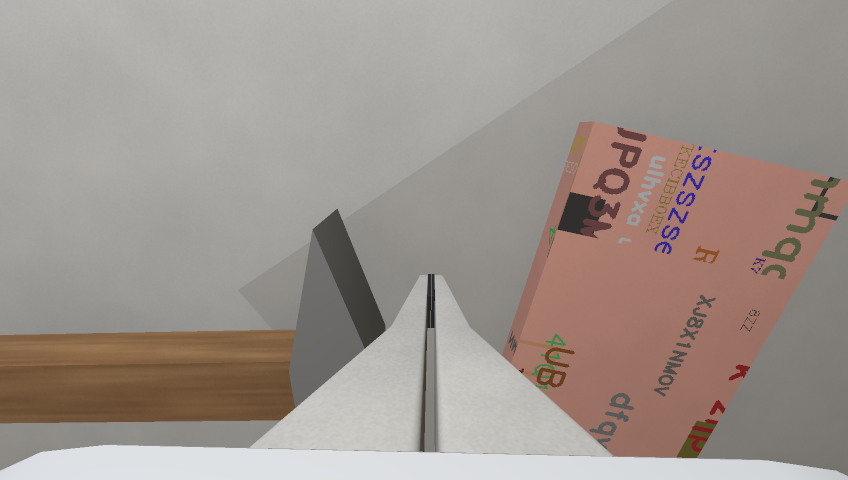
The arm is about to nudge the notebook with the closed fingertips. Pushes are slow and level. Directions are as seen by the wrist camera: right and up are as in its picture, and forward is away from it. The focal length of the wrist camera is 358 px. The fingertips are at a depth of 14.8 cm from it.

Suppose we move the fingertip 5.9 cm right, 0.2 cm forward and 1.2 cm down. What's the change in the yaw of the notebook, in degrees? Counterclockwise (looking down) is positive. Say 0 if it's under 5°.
0

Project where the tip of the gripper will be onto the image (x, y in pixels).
(570, 315)

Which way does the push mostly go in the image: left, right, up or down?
right

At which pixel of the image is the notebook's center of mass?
(633, 329)

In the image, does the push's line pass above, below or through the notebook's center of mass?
Through it
